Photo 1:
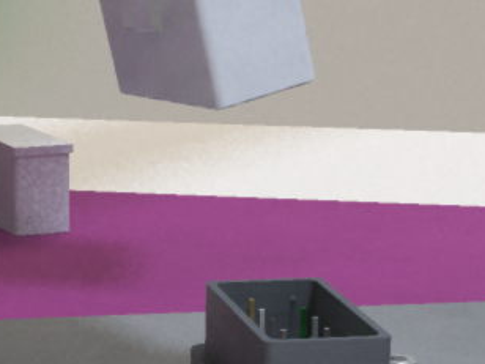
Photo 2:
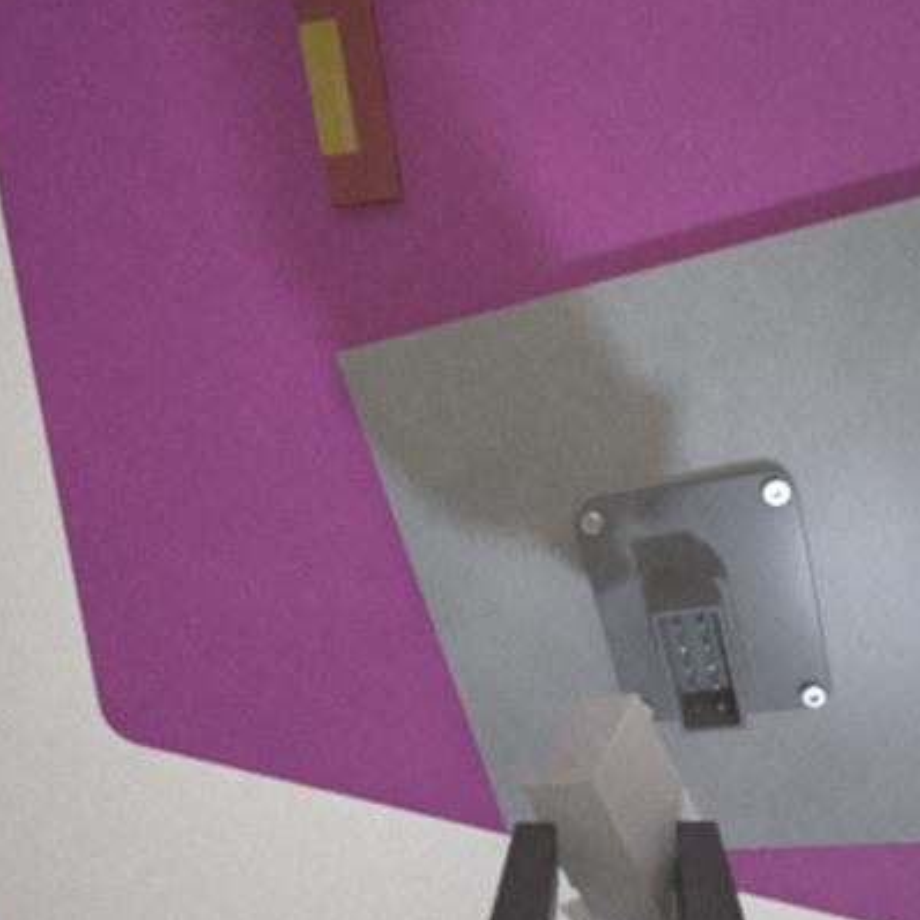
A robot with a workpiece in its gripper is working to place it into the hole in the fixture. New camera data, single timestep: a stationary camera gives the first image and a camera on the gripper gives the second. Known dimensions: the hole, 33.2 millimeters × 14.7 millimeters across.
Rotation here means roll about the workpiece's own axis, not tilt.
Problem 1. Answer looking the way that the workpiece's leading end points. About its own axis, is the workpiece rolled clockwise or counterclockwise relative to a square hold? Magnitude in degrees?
counterclockwise, 27°

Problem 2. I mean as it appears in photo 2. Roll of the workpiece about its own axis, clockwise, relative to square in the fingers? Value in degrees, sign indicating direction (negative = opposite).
-27

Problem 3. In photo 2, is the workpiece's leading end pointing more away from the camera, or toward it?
away
